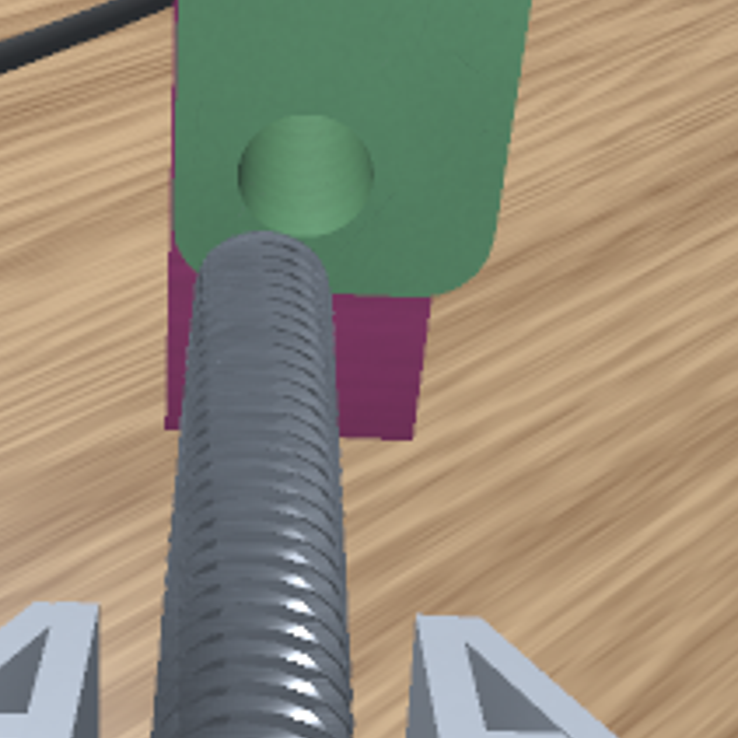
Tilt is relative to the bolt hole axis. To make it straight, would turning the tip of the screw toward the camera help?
Yes
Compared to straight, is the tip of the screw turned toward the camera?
No
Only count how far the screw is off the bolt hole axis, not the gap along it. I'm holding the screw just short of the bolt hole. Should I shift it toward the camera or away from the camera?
I should shift it toward the camera.
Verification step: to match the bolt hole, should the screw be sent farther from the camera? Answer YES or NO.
NO
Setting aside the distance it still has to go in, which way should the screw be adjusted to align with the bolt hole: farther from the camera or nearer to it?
Nearer
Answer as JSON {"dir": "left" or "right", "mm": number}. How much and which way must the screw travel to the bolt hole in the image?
{"dir": "right", "mm": 3.8}
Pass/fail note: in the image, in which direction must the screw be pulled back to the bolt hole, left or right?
Right
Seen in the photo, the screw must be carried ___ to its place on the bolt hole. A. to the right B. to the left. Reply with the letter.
A
